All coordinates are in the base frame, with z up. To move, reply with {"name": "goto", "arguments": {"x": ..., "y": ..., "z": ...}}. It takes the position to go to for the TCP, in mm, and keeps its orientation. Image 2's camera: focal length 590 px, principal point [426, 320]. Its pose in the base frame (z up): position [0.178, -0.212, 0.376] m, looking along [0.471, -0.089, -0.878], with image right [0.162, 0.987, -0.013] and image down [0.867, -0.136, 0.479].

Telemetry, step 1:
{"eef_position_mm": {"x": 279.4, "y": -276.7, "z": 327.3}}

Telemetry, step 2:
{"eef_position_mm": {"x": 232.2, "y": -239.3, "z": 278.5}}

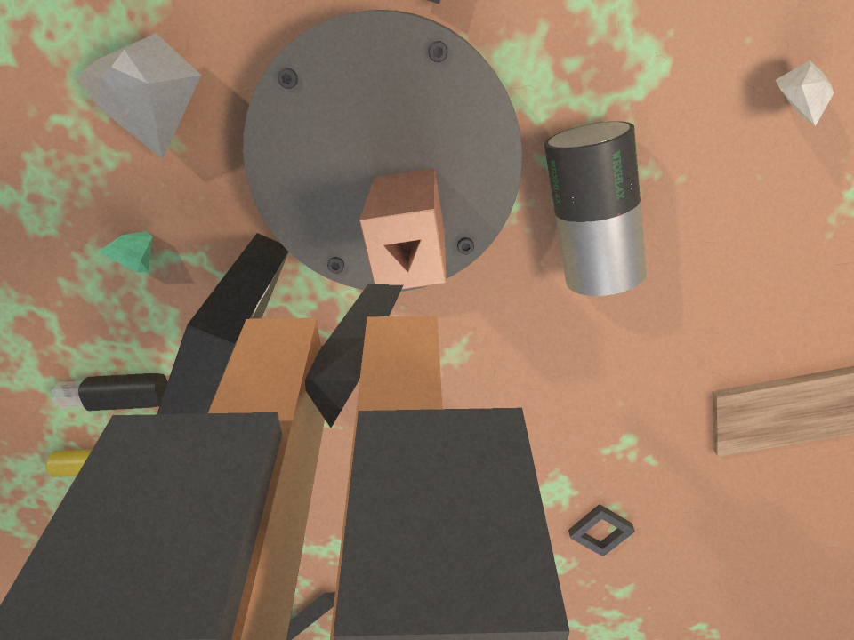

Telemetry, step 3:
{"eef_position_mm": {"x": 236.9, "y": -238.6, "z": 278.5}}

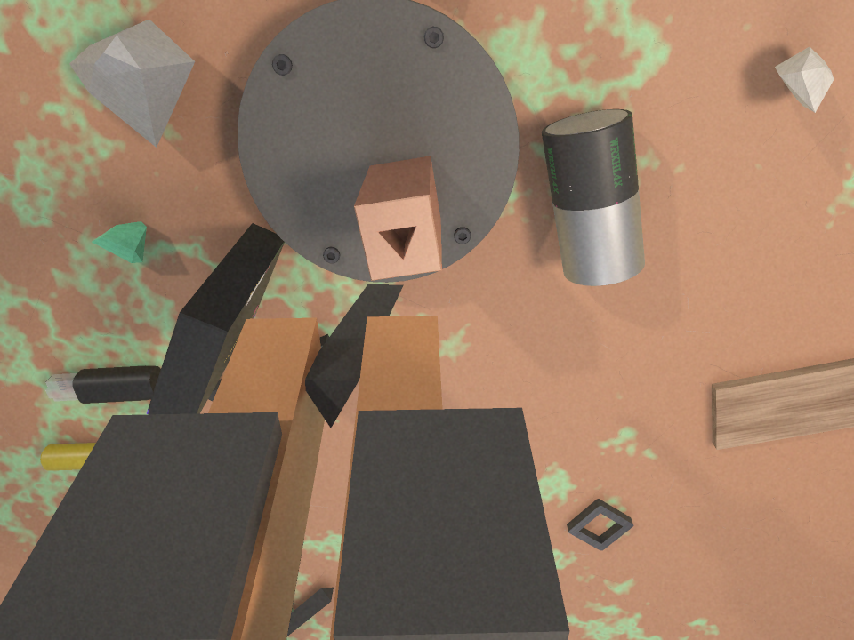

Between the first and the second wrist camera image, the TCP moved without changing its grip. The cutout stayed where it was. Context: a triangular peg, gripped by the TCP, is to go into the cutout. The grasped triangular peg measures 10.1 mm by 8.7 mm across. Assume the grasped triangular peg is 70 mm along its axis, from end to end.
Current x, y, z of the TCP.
{"x": 236.9, "y": -238.6, "z": 278.5}
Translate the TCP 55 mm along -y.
{"name": "goto", "arguments": {"x": 236.9, "y": -293.6, "z": 278.5}}
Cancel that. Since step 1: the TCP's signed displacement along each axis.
{"x": -42.5, "y": 38.1, "z": -48.8}
